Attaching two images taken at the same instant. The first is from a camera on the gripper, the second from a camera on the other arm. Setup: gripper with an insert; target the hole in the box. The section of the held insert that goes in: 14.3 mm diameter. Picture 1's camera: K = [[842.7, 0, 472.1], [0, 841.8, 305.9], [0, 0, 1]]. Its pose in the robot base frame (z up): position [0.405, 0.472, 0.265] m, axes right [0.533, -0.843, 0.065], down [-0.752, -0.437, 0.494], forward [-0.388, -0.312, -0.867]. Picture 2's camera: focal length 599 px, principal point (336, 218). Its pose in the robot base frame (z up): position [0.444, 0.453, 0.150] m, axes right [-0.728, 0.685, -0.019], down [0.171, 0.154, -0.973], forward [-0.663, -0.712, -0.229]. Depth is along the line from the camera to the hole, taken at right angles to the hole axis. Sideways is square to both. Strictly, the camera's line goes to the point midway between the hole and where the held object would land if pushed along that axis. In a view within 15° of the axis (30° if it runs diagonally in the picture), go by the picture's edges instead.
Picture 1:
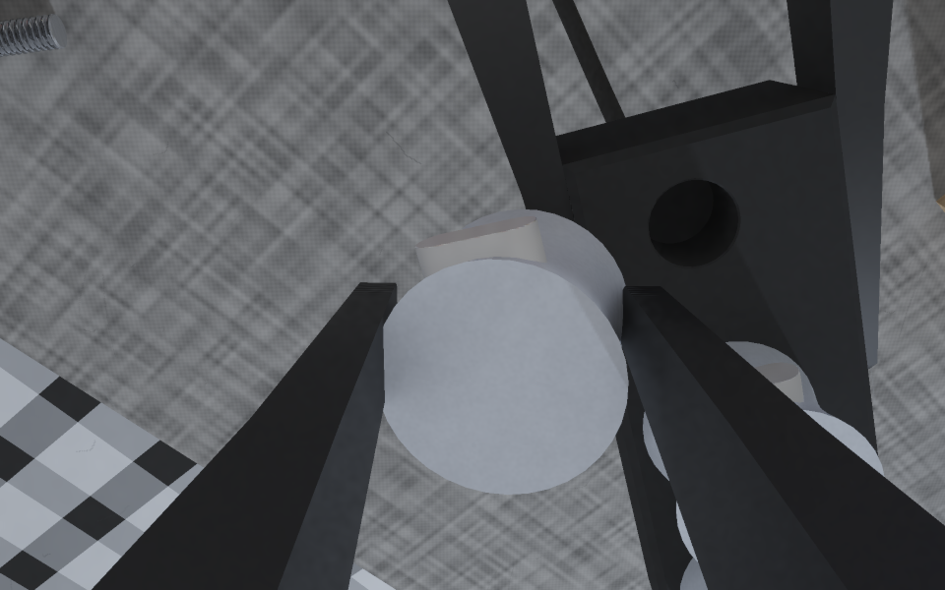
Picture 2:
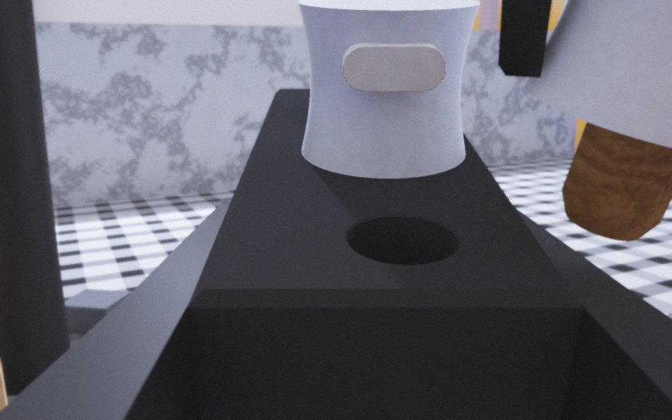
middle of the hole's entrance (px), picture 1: (693, 224)
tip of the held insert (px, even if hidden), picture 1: (535, 279)
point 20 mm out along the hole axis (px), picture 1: (724, 253)
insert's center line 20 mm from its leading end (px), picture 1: (522, 315)
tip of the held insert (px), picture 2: (602, 222)
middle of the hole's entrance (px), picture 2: (402, 237)
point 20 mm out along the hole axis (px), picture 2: (409, 103)
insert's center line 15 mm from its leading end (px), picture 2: (641, 128)
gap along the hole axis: 1.1 mm
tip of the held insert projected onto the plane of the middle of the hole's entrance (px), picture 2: (601, 229)
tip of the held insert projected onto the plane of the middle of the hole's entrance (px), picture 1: (535, 277)
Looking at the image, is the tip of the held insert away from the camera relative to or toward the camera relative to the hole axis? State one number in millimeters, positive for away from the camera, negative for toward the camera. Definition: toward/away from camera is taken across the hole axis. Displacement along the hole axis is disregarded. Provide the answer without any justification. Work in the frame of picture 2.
11.5
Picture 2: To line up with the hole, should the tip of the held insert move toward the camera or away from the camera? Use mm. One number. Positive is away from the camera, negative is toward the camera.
-11.5
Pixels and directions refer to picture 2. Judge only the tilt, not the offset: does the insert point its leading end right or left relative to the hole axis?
left
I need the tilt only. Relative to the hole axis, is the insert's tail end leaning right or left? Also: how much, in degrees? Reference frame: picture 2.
10° right
